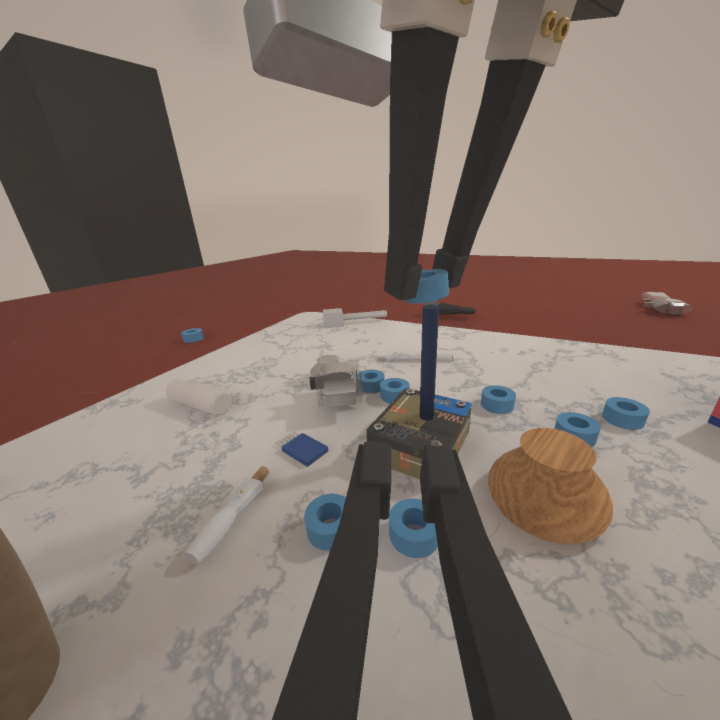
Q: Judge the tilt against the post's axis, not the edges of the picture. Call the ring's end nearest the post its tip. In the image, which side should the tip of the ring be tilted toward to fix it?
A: Left
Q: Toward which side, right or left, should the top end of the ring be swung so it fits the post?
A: right
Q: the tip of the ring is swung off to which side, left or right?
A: right
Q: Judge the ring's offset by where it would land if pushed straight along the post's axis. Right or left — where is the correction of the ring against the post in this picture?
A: Right
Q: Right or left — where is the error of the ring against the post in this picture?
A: Left
